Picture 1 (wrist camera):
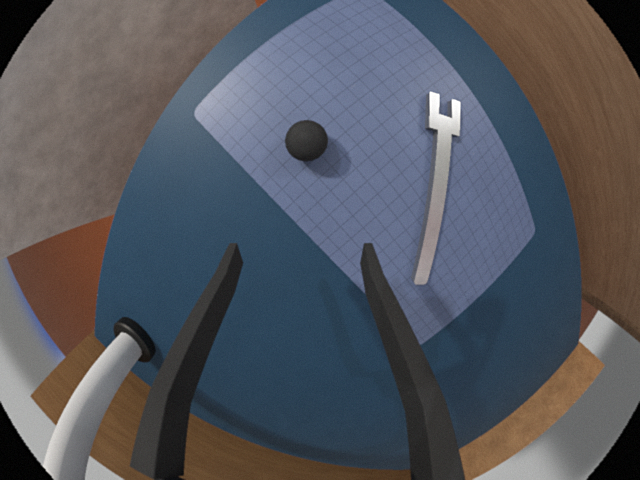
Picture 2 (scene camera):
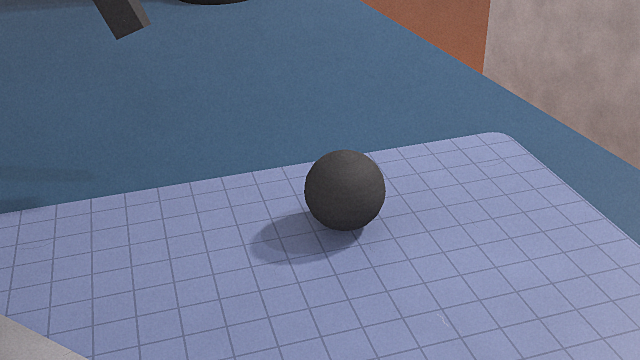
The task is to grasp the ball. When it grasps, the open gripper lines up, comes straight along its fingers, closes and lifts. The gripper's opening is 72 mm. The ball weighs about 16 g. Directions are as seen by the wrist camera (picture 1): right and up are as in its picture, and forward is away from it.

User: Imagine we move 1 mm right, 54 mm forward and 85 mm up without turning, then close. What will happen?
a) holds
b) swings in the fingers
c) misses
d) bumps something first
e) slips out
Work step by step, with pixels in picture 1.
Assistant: Open fingertips: [267, 152] and [349, 151]
Their height above the table: 20 mm
Way in: clear.
The fingers overlap it by 14 mm from their tips.
Width at the pads: 34 mm
Once gripped, the pads press on it about 15° from head-on.
Weight: about 16 g
Center of mass: [306, 140]
The pads can hold that.
Answer: a
